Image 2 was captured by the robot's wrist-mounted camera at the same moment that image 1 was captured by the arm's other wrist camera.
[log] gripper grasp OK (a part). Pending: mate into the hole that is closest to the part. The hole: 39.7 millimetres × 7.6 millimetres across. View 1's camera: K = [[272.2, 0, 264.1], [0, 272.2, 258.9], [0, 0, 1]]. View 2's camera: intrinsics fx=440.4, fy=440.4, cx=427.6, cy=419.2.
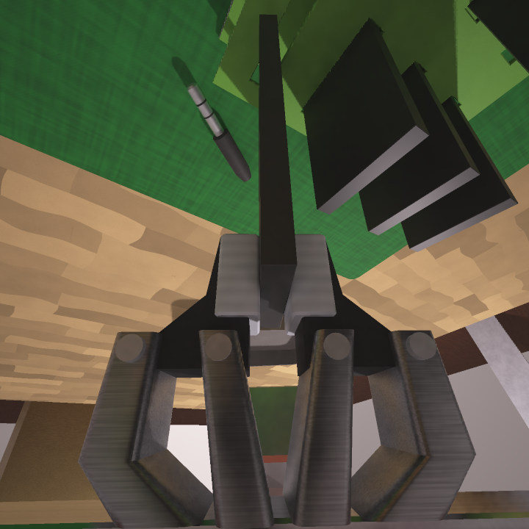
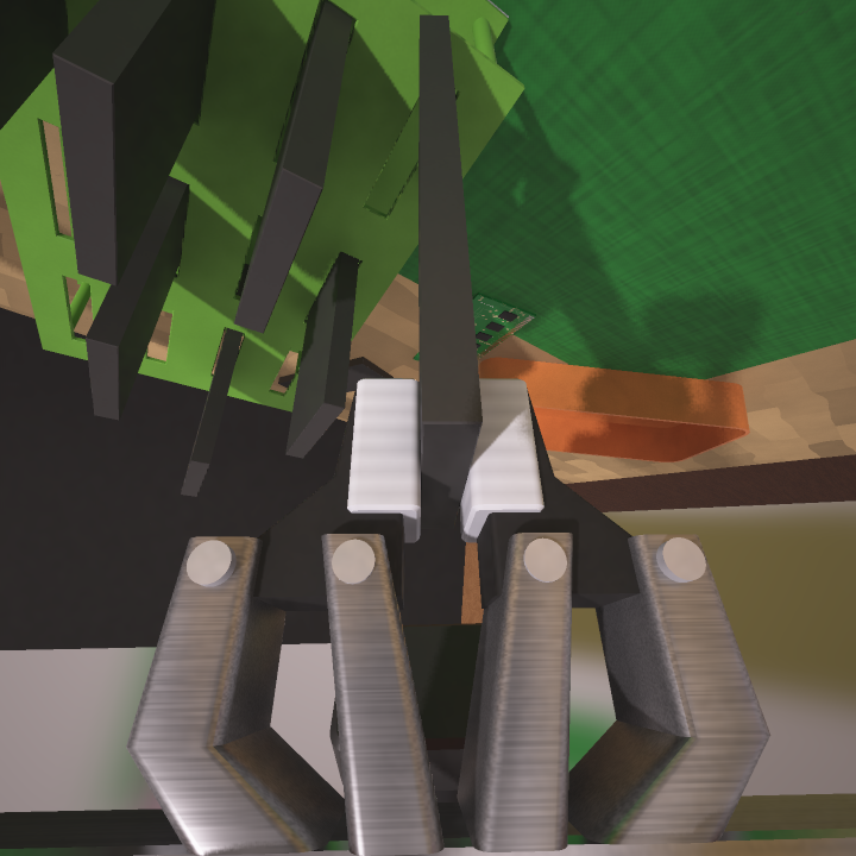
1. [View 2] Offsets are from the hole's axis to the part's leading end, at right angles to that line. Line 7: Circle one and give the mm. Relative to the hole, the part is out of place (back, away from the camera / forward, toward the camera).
Forward, toward the camera, 11.7 mm
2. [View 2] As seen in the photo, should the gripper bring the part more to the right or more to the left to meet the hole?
It should bring it more to the left.
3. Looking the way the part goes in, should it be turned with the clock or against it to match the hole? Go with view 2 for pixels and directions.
With it
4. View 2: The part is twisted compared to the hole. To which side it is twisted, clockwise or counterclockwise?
Counterclockwise
